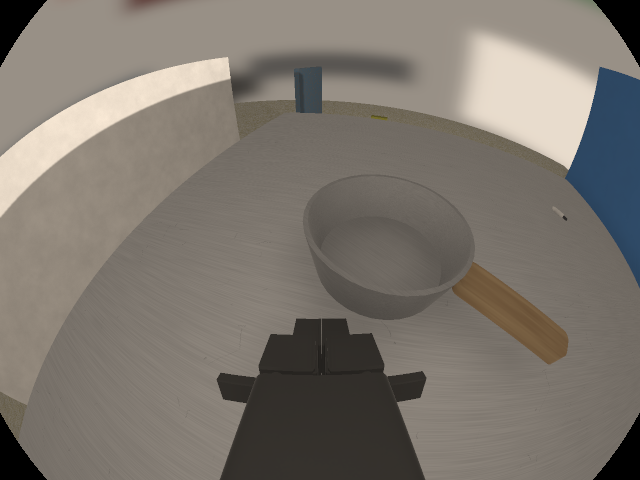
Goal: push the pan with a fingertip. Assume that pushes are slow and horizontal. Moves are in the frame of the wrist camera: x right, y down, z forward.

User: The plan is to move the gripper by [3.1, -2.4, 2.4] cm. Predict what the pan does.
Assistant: It slides along with almost no turn.
